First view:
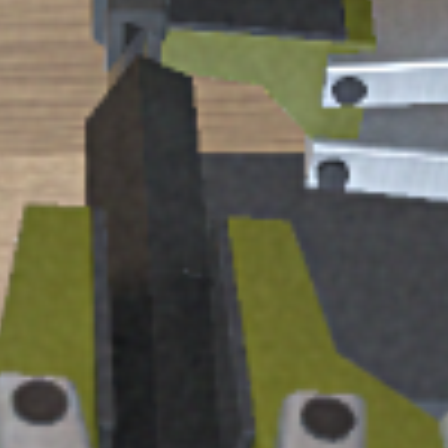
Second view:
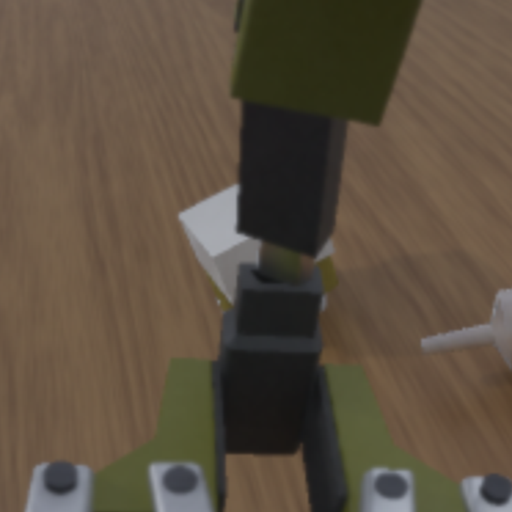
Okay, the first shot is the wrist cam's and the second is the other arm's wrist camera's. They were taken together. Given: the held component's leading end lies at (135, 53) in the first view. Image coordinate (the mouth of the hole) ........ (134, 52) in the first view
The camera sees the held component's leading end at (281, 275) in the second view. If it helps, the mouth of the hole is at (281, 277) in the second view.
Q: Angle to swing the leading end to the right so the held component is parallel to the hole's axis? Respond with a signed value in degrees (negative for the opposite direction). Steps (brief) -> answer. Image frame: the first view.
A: Leading end at (135, 53)
50 mm back along its center line: (153, 425)
If it were straight, that would be at (152, 410)
The difference has a component of 0.1 px to the left
At about 11.16 px/mm, that's 0.1 / 11.16 = 0.0 mm
Its back end leans asin(0.0 / 50) = 0° that way
Answer: 0
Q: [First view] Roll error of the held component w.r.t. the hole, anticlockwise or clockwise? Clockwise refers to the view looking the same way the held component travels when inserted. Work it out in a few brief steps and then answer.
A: Across its leading end, its midline runs from (124, 49) to (145, 58)
Matched to the hole, that would run from (123, 53) to (147, 53)
So it's rolled about 28° clockwise
Answer: Clockwise
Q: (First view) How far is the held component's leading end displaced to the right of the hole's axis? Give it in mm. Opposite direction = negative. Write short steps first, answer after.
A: Leading end at (135, 53), hole at (134, 52)
Gap along the axis ≈ 0.3 mm
Pushed straight in, it lands at (134, 52)
Its miss has a component of 0.0 px to the right
Scale that way ≈ 8.81 px/mm
Offset = 0.0 / 8.81 = 0.0 mm
Answer: 0.0
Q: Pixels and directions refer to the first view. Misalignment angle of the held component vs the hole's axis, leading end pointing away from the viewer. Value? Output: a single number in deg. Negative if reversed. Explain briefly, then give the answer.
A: Leading end at (135, 53)
50 mm back along its center line: (153, 425)
If it were straight, that would be at (152, 410)
The difference has a component of 16.2 px away from the viewer
At about 6.67 px/mm, that's 16.2 / 6.67 = 2.4 mm
Its back end leans asin(2.4 / 50) = 3° that way, so its leading end points toward the viewer
Answer: -3
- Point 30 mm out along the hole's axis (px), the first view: (145, 244)
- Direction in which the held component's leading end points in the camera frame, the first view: [0.07, -0.76, 0.64]
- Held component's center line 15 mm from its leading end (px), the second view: (289, 186)
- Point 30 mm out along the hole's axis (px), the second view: (309, 85)
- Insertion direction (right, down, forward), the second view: [-0.01, 0.68, 0.73]
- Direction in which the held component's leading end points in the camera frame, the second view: [0.04, 0.68, 0.73]
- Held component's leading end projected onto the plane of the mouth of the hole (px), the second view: (281, 277)
